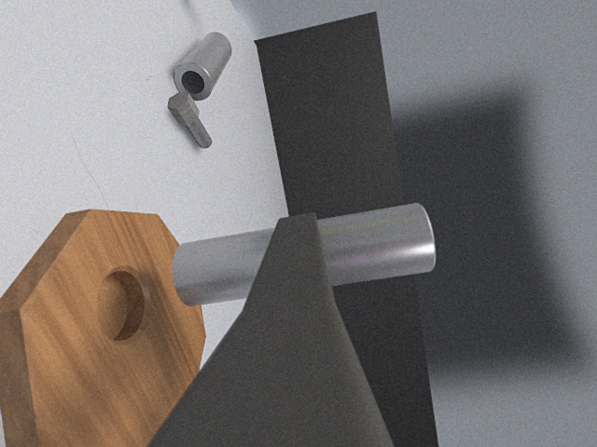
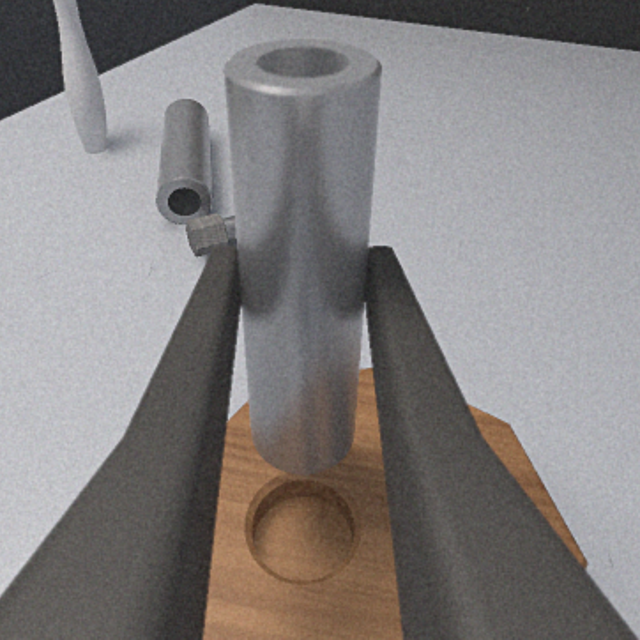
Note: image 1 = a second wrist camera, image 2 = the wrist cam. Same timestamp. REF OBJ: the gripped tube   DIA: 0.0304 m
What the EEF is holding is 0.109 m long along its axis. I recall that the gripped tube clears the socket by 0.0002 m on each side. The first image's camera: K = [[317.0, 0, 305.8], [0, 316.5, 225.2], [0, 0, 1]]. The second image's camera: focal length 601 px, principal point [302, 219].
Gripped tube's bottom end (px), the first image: [189, 274]
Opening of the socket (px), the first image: [126, 304]
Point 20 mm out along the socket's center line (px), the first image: [168, 297]
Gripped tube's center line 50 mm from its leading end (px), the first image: [292, 257]
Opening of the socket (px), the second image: [303, 523]
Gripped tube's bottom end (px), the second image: [302, 427]
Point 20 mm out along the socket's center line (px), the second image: [303, 483]
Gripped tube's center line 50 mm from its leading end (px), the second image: [302, 297]
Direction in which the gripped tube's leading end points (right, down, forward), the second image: [0.00, 0.83, 0.55]
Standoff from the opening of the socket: 25 mm
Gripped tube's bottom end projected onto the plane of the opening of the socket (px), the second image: [302, 479]
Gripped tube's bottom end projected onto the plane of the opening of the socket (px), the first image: [140, 281]

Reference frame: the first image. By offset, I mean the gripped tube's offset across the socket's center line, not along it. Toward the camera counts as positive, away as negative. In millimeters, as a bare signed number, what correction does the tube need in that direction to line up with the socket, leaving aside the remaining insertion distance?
11

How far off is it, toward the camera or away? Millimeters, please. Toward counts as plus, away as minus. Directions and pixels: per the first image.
-11 mm

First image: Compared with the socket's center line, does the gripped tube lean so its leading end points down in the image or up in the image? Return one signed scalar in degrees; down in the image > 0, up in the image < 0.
0
